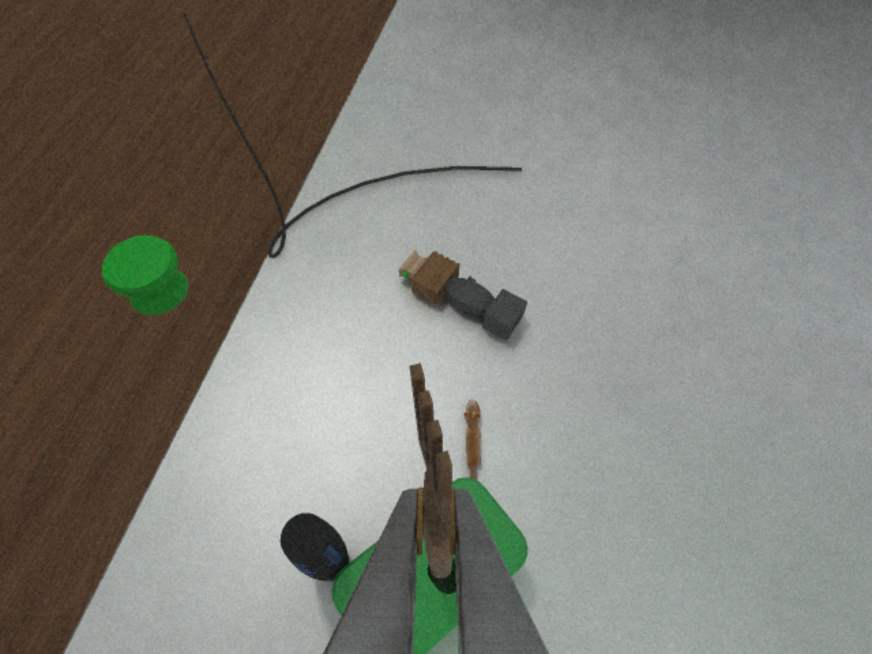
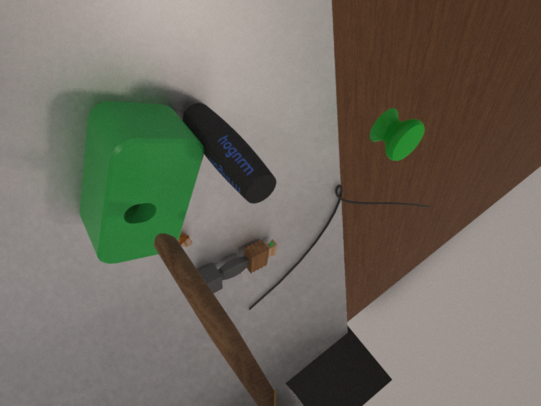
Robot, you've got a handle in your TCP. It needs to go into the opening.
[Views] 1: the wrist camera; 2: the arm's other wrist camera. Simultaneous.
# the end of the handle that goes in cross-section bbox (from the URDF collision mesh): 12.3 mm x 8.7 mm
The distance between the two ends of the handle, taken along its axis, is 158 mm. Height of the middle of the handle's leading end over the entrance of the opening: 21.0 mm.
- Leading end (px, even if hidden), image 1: [439, 563]
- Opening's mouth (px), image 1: [445, 572]
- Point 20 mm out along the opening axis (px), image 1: [447, 567]
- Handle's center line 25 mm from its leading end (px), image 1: [439, 553]
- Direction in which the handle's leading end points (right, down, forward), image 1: [0.02, 0.52, 0.85]
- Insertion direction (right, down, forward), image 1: [-0.02, 0.51, 0.86]
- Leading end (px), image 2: [161, 237]
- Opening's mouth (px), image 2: [140, 213]
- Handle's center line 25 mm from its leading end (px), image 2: [184, 272]
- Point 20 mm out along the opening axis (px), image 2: [155, 239]
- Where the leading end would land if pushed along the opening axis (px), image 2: [146, 210]
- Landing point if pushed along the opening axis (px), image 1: [438, 569]
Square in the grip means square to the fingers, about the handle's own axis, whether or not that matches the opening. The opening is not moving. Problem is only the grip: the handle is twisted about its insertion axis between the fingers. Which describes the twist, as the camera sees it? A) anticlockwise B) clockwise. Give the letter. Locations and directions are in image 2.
A
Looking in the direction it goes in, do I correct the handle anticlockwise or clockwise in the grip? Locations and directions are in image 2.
clockwise
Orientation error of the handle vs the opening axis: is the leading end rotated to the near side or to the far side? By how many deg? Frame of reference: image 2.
0°
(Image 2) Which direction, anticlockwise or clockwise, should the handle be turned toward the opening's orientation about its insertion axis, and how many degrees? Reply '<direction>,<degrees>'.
anticlockwise,22
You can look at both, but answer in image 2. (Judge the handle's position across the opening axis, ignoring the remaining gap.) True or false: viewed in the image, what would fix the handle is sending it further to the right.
False
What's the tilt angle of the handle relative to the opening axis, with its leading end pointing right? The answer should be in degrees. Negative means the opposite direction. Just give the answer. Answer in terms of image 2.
-2
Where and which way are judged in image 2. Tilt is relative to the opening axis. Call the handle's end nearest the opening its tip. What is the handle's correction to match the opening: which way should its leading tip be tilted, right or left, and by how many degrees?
Right, 2 degrees
